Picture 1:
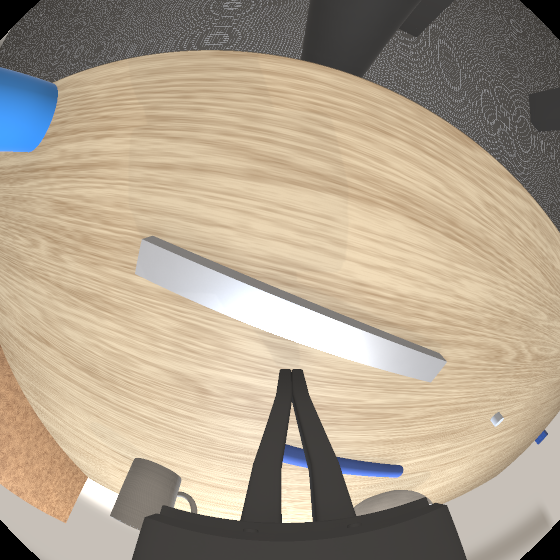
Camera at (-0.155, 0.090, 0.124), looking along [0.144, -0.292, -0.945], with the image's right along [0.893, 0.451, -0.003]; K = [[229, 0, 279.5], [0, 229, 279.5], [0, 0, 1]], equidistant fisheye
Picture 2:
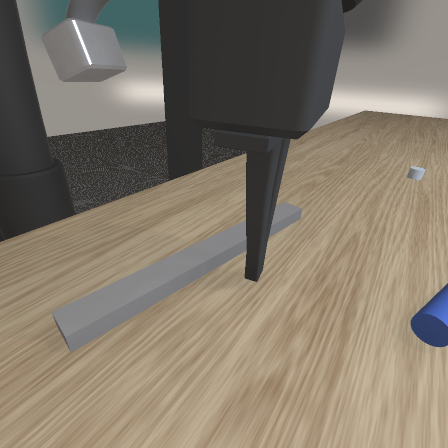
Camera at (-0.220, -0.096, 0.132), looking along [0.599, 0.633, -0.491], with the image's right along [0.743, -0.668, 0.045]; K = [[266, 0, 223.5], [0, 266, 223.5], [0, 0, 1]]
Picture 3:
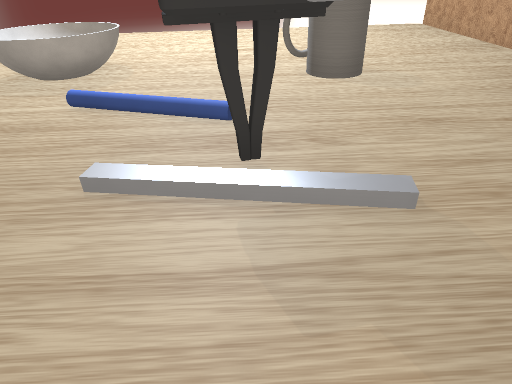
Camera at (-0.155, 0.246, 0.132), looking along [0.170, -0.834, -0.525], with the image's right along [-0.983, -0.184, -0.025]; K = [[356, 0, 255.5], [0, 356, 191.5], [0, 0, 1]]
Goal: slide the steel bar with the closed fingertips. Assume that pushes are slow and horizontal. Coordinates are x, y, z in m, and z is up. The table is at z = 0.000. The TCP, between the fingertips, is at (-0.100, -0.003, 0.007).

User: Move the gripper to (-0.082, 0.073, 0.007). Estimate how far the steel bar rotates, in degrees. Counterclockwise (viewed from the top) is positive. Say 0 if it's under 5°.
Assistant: 23

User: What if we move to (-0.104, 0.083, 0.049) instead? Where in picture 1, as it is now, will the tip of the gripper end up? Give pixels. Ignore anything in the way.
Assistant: (391, 288)
